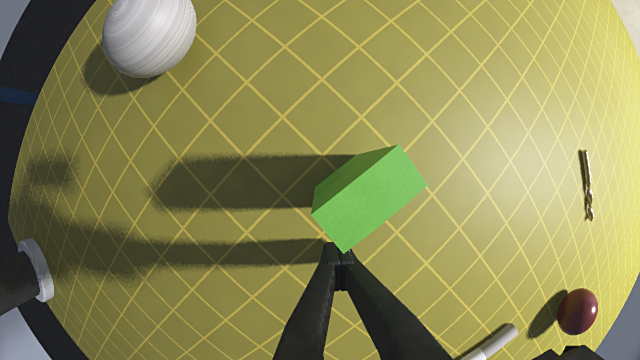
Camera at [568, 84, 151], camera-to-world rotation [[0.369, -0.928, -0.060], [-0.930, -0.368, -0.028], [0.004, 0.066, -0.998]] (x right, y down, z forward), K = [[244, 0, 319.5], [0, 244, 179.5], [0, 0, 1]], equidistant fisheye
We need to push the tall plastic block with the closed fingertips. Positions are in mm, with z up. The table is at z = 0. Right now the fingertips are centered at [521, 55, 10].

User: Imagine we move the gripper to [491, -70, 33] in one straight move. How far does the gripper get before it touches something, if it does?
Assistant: All the way
